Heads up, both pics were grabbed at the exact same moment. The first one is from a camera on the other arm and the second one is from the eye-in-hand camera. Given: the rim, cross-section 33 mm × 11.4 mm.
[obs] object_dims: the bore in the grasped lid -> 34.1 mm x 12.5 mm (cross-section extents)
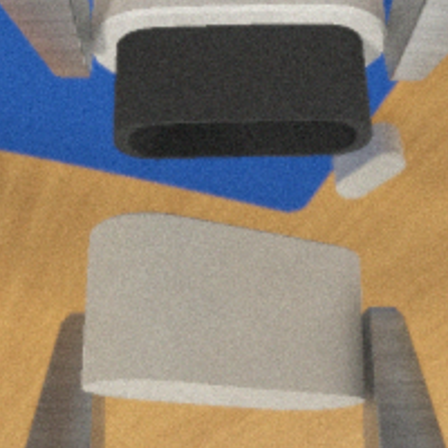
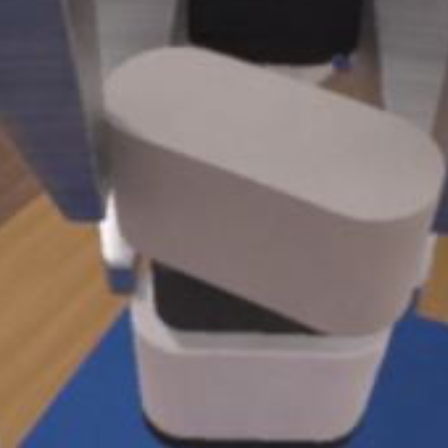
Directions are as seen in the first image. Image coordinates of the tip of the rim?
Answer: (242, 139)

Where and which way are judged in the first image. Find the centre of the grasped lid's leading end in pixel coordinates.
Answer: (230, 248)

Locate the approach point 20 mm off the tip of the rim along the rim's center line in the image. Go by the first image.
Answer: (247, 293)

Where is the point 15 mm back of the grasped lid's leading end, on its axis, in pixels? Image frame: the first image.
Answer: (230, 359)

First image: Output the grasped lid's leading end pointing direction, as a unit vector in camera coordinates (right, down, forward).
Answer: [0.02, -0.96, 0.27]

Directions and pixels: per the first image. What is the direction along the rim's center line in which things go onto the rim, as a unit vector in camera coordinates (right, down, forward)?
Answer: [-0.01, -0.97, 0.23]

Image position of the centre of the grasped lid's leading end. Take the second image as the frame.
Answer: (261, 246)

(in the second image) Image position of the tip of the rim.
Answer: (269, 246)

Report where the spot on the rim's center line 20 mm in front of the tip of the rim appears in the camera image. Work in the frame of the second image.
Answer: (280, 144)

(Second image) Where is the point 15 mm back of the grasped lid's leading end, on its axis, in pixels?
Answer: (266, 156)

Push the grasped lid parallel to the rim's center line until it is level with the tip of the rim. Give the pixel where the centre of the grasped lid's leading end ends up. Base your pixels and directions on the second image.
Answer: (256, 300)

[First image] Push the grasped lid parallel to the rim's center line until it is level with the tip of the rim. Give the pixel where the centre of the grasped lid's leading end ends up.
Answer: (228, 167)

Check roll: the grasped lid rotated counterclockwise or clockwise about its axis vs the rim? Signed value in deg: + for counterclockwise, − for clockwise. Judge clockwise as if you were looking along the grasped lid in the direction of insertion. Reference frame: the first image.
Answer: -28

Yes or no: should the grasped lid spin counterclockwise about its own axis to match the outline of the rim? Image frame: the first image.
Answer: Yes

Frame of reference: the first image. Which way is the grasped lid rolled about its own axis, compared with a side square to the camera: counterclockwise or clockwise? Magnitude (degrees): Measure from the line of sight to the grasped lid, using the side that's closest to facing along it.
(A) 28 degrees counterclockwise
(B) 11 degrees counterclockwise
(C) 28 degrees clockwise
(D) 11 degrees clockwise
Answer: C

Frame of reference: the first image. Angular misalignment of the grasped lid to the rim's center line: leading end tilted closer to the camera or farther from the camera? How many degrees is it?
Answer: Farther, 2 degrees

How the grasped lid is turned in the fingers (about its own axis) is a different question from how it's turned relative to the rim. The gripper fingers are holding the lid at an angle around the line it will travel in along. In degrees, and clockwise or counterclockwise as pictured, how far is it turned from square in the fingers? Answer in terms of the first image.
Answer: 28 degrees, clockwise

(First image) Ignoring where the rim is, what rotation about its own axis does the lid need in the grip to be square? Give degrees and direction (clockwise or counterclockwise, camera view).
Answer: 28° counterclockwise

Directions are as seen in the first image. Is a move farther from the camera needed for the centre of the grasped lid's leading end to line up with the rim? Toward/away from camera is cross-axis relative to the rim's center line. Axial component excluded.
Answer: No

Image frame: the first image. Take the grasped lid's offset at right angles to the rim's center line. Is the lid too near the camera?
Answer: No

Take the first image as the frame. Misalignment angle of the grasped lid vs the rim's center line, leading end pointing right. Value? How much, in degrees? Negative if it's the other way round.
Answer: 1
